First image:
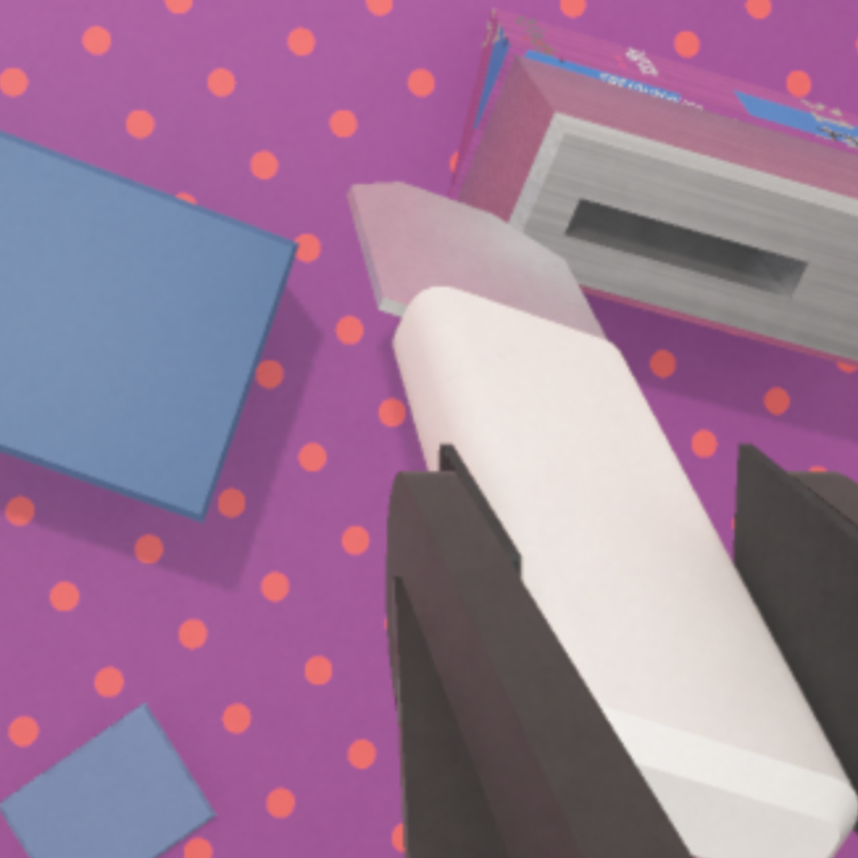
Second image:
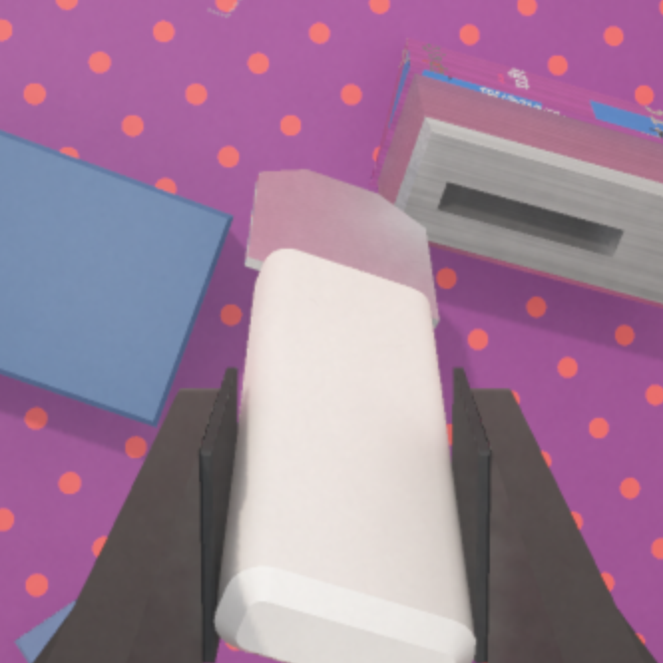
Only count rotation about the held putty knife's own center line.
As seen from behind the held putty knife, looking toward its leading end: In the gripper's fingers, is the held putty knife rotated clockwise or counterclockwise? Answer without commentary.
clockwise
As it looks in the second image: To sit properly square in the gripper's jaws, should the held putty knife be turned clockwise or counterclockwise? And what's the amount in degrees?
counterclockwise, 20.6°
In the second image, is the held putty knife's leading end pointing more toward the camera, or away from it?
away
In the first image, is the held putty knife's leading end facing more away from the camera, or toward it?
away
